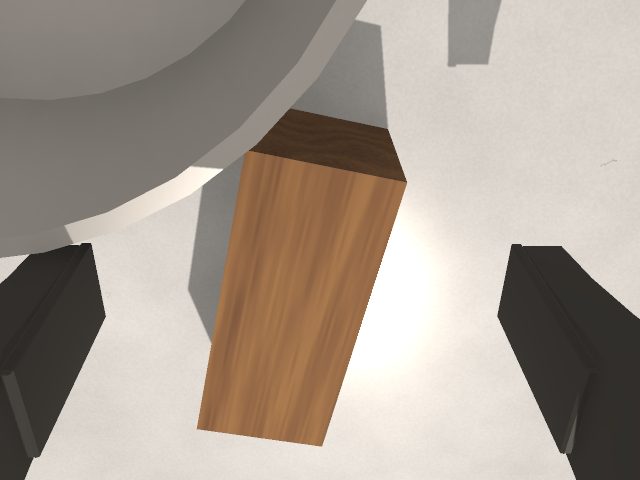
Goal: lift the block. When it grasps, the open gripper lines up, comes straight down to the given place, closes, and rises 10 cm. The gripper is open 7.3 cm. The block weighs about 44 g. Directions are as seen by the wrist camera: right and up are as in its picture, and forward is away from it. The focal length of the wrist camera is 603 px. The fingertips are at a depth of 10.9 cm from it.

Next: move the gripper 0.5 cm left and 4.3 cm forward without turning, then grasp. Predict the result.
It's held firmly, and lifts cleanly.
